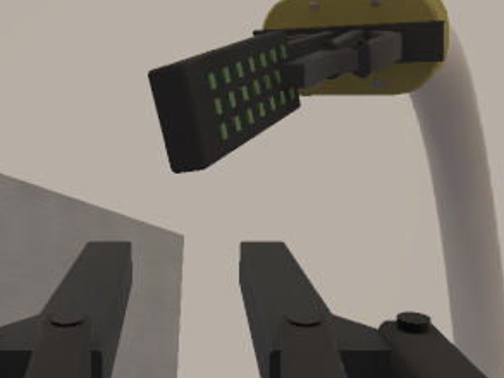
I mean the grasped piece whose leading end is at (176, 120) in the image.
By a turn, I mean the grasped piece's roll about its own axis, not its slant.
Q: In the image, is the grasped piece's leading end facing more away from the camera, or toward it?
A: Toward

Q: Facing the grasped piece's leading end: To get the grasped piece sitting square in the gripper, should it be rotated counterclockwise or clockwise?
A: Clockwise
